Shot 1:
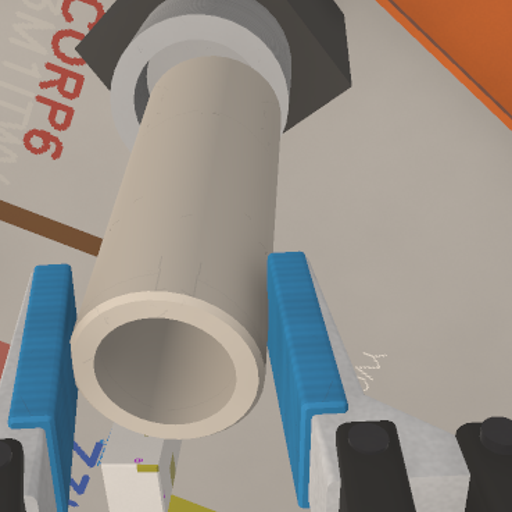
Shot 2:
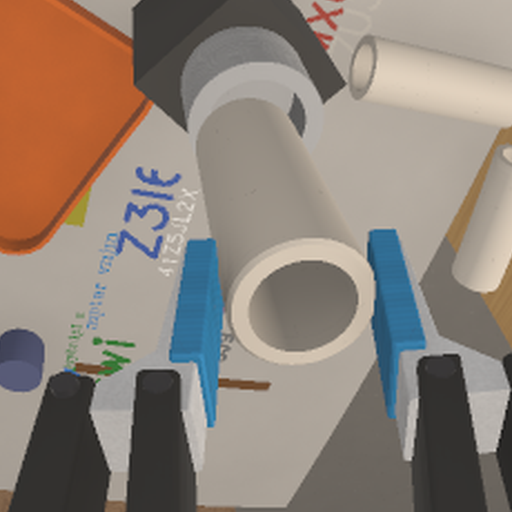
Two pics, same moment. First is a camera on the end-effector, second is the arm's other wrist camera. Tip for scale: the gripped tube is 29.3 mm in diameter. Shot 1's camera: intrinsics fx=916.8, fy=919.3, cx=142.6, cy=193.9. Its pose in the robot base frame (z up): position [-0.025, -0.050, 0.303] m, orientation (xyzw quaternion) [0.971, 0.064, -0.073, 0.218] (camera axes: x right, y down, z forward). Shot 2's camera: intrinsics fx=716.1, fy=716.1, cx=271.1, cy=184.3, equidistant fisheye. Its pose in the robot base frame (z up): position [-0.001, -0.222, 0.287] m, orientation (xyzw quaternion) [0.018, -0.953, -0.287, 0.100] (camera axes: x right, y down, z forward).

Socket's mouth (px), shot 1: [197, 103]
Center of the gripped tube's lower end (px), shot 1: [213, 117]
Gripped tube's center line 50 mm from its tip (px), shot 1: [187, 254]
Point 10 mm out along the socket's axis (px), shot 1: [192, 118]
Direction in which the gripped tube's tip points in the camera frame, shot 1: [0.15, -0.54, 0.83]
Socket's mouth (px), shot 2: [256, 125]
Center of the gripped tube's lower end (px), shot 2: [247, 147]
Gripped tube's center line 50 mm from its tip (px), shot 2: [277, 232]
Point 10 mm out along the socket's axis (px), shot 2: [262, 142]
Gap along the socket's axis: 11 mm
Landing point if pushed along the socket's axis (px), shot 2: [241, 128]
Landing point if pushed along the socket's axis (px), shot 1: [218, 101]
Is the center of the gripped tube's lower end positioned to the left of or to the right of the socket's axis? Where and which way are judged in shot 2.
Left
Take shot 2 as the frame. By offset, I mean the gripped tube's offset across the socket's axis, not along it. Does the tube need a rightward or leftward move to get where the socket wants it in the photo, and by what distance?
Rightward, 5 mm
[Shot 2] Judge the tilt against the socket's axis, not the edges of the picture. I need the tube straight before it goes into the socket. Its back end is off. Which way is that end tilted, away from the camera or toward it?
Toward the camera.
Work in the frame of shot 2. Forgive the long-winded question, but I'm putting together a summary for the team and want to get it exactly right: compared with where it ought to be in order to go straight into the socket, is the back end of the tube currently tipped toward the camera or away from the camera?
Toward
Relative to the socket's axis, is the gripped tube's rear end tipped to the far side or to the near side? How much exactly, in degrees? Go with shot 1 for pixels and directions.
Far side, 7.7°
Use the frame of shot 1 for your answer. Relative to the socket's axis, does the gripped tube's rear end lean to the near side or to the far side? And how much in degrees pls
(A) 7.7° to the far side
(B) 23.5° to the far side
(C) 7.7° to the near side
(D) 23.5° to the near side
A
